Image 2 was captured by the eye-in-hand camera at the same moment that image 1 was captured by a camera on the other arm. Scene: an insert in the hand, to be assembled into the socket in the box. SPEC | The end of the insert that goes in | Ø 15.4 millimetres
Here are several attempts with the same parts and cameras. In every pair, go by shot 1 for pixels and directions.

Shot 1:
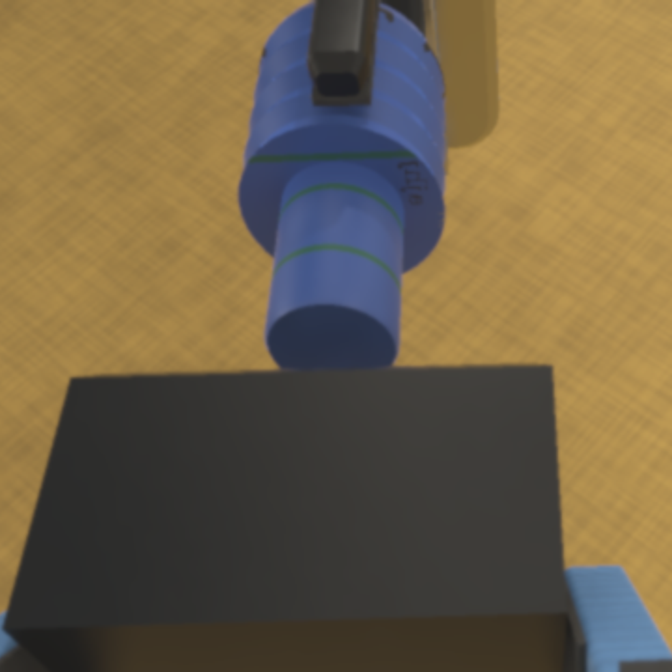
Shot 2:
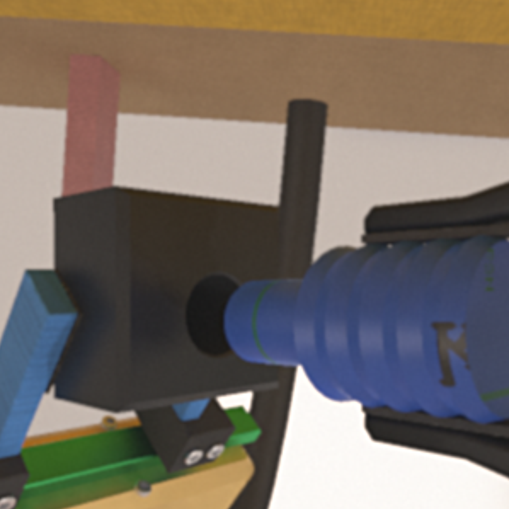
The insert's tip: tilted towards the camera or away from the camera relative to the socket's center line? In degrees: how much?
1° towards
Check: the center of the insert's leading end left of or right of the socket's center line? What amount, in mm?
5 mm left

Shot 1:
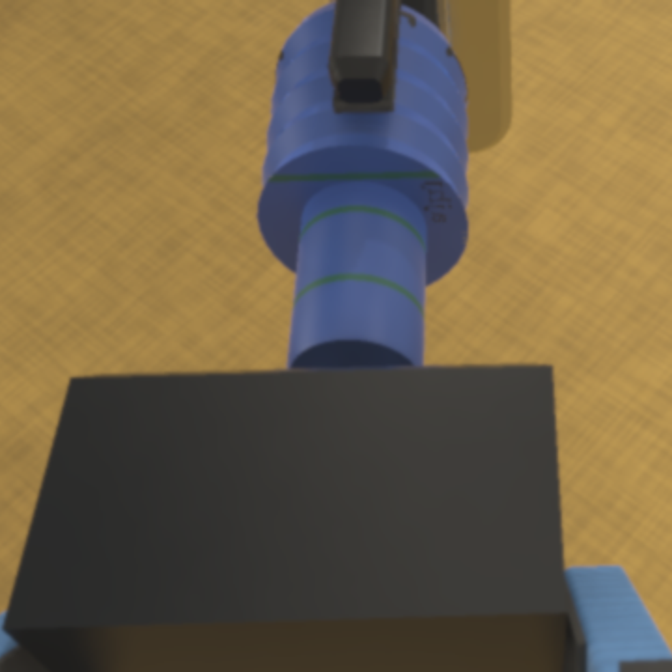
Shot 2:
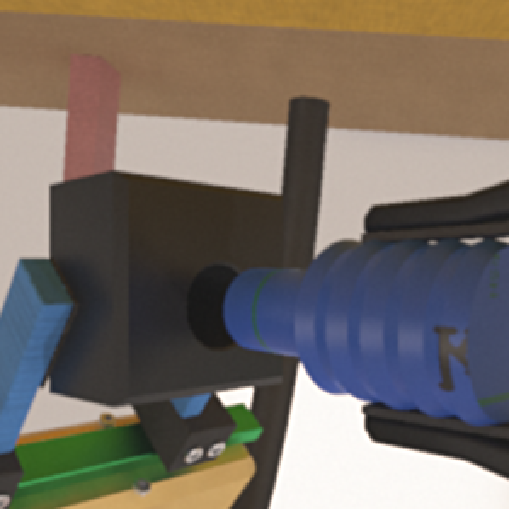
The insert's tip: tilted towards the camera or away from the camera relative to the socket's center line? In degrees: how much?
3° away
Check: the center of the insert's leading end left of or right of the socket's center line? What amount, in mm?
2 mm left

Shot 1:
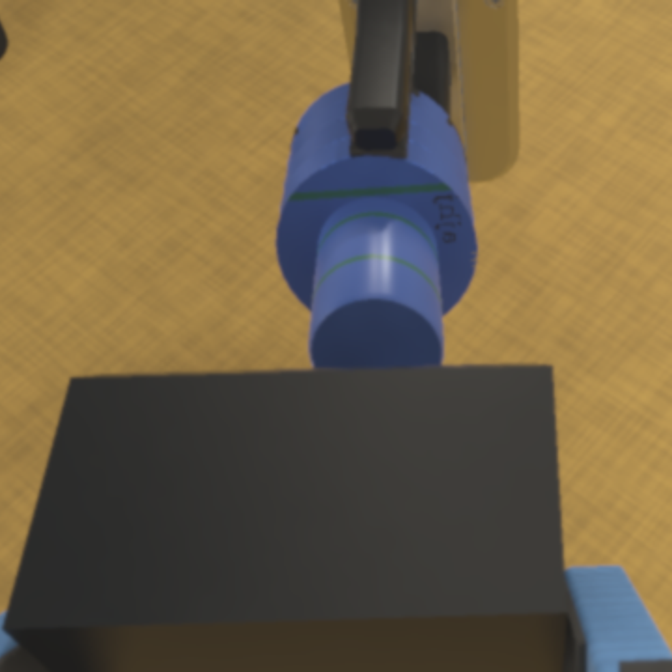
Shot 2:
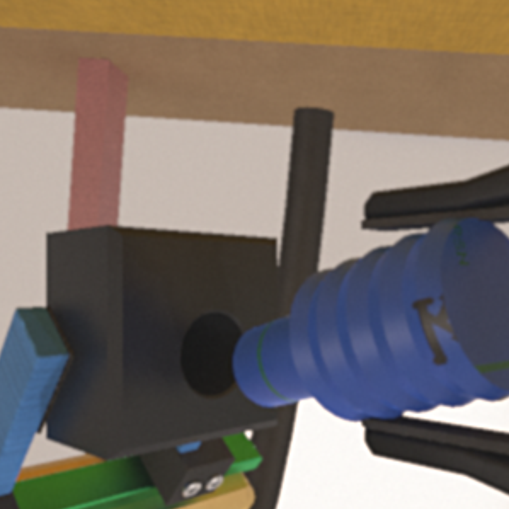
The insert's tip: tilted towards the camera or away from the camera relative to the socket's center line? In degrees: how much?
15° towards
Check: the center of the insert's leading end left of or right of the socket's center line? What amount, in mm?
0 mm

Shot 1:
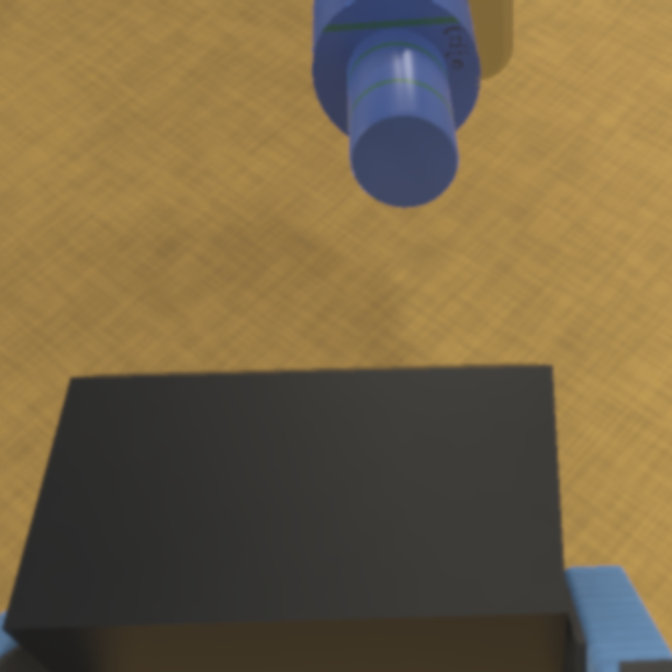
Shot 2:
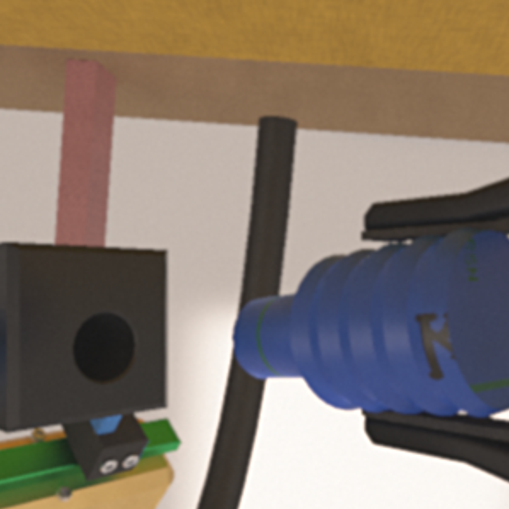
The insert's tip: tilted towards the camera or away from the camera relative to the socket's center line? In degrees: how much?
7° towards
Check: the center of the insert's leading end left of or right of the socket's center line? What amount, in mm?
3 mm right

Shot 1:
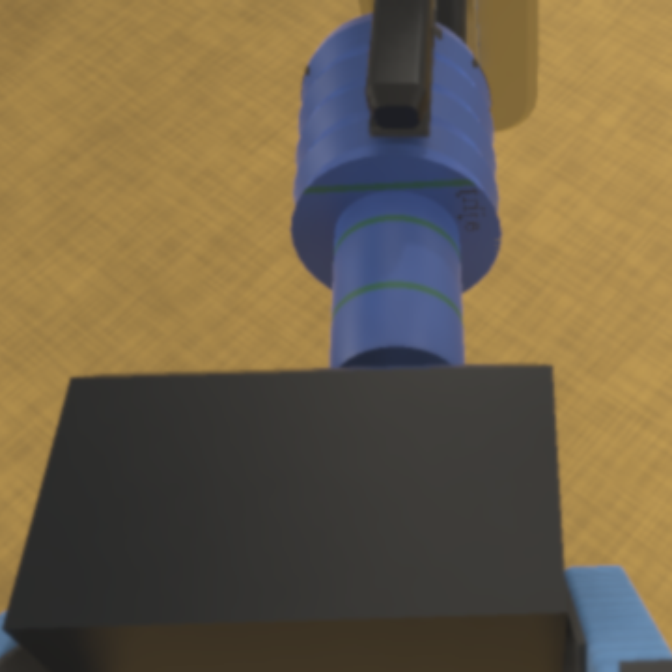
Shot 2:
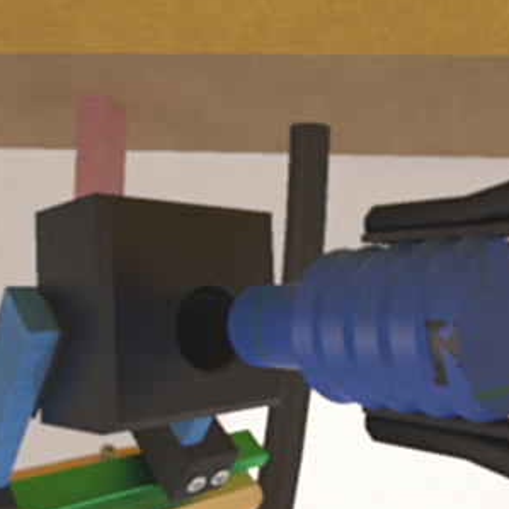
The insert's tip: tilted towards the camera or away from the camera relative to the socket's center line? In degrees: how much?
1° away
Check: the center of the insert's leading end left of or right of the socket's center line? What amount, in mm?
3 mm right
